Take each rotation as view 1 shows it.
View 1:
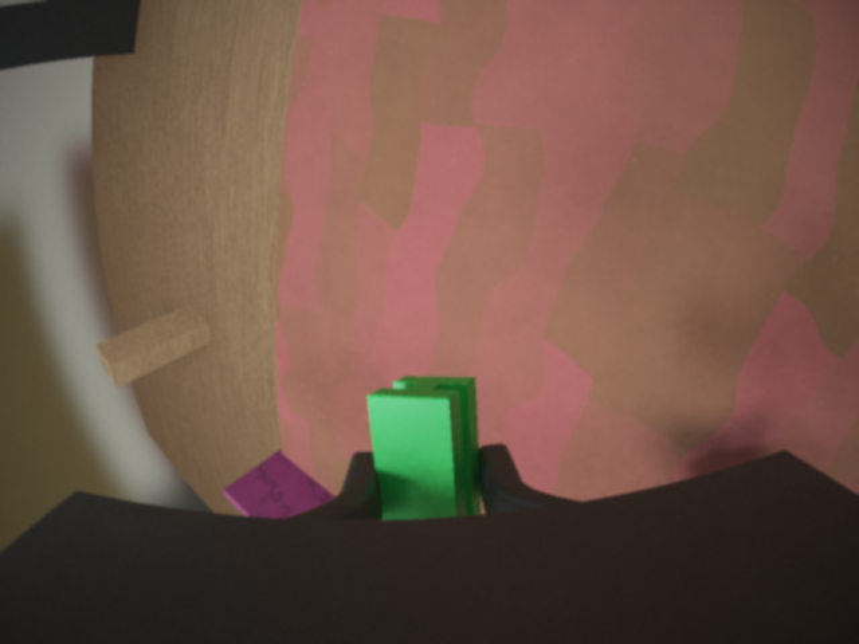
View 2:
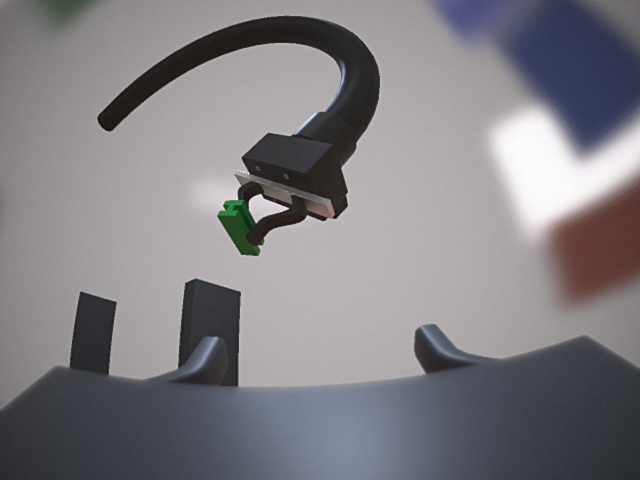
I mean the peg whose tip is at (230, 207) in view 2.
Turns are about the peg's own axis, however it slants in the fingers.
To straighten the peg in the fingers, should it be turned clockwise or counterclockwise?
counterclockwise
